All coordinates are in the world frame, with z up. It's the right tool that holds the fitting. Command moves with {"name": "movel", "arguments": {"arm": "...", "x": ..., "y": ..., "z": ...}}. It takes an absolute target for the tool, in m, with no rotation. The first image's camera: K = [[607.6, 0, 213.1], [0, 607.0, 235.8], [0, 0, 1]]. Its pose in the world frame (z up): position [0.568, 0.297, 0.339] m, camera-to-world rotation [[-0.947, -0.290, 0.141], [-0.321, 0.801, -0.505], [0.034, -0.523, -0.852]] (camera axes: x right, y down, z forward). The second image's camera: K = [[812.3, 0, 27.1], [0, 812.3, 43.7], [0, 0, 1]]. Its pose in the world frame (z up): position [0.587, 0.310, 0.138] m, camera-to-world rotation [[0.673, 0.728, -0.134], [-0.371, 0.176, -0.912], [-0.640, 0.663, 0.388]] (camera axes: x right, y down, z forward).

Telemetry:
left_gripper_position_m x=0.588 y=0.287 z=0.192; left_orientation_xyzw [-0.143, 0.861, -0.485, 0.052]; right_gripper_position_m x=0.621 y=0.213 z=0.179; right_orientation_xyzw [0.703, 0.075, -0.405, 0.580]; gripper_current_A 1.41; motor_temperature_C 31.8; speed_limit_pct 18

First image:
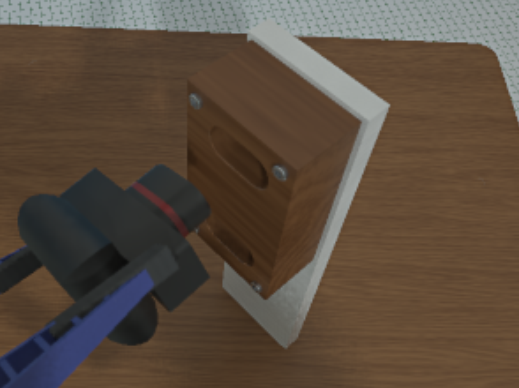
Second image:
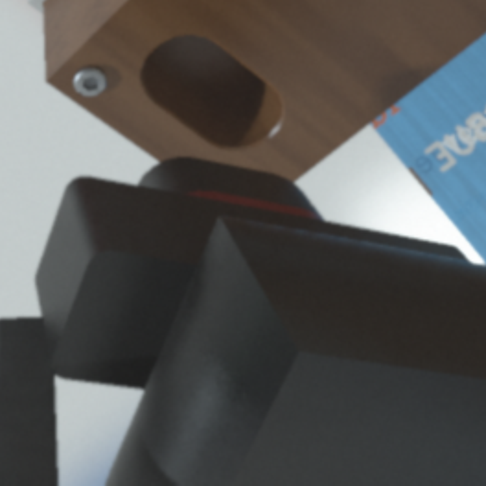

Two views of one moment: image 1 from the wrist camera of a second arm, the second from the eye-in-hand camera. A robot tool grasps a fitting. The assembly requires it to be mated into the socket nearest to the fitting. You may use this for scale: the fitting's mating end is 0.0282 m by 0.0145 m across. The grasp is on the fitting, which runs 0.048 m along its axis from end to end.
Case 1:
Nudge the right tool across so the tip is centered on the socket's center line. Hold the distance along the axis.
{"name": "movel", "arguments": {"arm": "right", "x": 0.622, "y": 0.213, "z": 0.174}}
